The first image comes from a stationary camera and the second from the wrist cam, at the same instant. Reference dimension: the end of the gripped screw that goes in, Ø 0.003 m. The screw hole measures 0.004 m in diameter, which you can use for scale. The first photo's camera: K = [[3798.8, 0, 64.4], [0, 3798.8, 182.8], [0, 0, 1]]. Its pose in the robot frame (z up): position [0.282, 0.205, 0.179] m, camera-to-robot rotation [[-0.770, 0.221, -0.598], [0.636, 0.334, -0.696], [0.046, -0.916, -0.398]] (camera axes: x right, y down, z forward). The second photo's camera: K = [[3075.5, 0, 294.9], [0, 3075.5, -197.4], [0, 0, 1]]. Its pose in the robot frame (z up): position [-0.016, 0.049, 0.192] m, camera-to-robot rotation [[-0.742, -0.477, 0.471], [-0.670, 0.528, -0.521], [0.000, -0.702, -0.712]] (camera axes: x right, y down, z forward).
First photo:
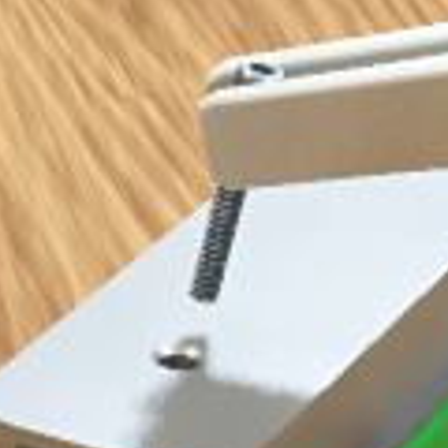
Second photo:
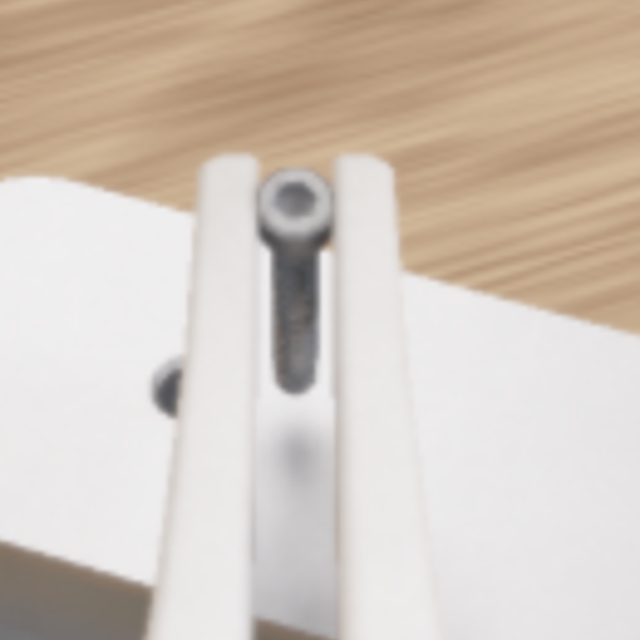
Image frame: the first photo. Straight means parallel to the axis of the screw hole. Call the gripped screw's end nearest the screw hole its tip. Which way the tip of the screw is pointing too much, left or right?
It points too much to the left.
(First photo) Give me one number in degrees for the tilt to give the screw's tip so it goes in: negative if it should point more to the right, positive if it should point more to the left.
-10°
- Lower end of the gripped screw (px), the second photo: (295, 375)
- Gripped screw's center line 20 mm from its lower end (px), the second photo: (295, 232)
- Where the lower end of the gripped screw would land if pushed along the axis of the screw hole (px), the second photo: (295, 404)
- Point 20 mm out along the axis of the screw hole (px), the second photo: (180, 198)
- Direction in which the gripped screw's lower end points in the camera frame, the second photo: [0.00, 0.57, 0.82]
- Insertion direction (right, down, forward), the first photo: [-0.05, 0.92, 0.40]
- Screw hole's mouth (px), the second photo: (188, 387)
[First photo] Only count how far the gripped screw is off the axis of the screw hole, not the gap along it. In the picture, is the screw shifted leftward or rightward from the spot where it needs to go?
It's shifted rightward.
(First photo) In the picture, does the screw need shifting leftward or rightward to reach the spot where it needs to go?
It needs shifting leftward.
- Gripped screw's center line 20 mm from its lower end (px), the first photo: (252, 108)
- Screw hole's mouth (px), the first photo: (178, 357)
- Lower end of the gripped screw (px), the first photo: (203, 297)
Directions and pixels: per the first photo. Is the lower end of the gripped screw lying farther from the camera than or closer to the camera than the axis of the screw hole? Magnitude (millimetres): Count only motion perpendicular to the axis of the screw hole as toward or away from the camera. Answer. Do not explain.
Farther, 6.8 mm
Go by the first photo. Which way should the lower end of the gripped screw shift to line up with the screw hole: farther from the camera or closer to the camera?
Closer
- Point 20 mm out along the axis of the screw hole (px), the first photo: (191, 161)
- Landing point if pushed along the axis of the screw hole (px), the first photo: (201, 328)
